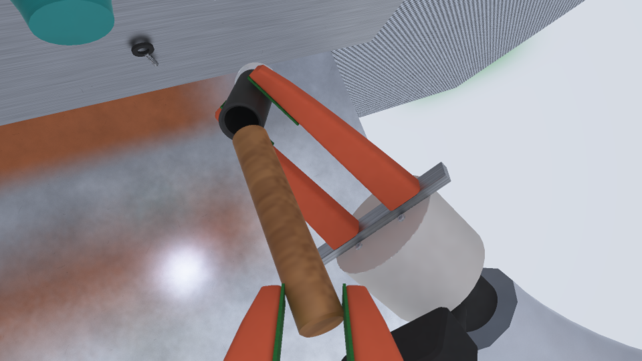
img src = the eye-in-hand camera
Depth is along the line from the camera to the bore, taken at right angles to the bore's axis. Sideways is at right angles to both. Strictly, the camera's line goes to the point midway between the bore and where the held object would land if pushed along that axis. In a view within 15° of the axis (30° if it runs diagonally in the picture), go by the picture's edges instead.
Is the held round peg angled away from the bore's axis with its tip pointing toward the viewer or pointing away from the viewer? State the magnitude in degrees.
4.1° toward

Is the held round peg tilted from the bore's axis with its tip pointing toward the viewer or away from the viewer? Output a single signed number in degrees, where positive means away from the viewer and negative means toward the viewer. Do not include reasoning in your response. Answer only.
-4.1

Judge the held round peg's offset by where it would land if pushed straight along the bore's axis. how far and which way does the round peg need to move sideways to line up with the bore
6.1 mm left

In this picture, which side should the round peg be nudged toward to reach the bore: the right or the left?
It should be nudged toward the left.

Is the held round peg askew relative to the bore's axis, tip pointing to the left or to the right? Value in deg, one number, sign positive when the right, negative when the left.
-27.9

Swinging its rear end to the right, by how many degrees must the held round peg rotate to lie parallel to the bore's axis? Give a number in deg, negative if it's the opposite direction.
-27.9

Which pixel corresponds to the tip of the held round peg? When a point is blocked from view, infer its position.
[249, 137]

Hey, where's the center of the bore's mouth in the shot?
[241, 123]

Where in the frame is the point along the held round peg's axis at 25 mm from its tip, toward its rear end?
[264, 175]

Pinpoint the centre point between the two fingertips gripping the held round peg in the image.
[313, 294]

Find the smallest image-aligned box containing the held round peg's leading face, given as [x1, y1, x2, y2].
[234, 125, 264, 148]

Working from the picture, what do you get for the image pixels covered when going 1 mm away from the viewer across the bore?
1.7

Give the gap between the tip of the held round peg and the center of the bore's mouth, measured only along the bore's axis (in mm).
12.8

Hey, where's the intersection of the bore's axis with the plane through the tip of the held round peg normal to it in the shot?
[235, 136]

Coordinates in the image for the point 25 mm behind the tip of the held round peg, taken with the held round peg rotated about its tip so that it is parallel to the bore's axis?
[238, 166]

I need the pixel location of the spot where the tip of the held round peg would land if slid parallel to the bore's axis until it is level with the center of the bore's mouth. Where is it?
[254, 124]
